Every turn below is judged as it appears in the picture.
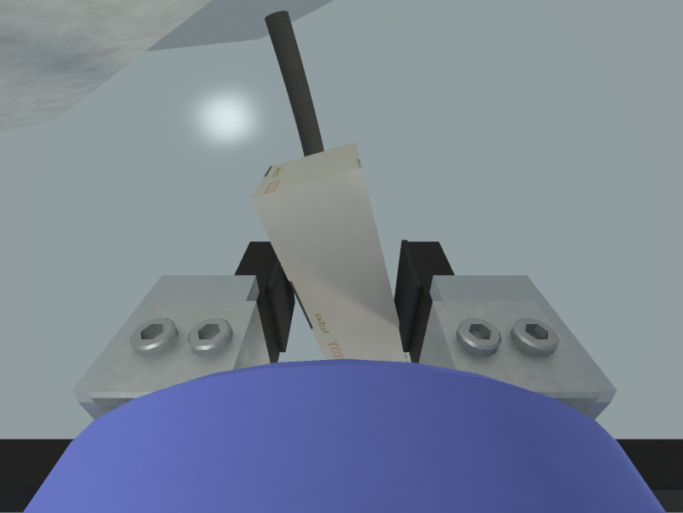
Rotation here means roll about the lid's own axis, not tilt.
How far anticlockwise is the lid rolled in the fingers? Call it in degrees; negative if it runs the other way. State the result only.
15.2
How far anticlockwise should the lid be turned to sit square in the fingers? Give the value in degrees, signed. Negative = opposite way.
-15.2
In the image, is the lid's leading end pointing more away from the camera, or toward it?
away
